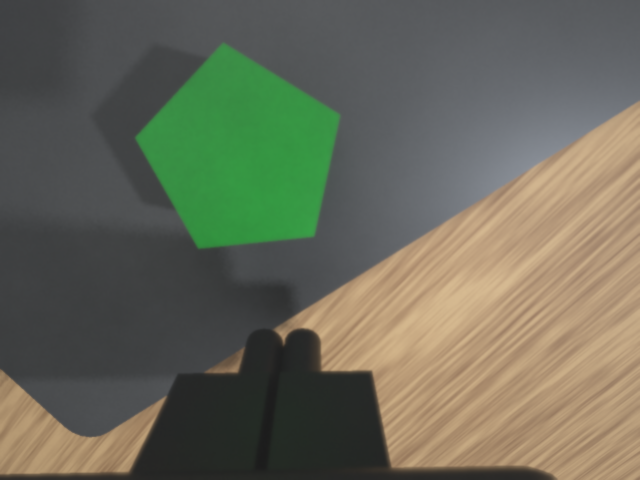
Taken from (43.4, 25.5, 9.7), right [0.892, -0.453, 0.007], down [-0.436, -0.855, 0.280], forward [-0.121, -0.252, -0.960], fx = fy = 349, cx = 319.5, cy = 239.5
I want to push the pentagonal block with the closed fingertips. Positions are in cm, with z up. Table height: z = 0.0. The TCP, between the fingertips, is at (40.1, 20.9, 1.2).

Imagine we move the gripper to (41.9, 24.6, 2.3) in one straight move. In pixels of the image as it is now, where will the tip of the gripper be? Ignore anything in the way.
(270, 210)

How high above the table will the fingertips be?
2.3 cm

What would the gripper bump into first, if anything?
The pentagonal block
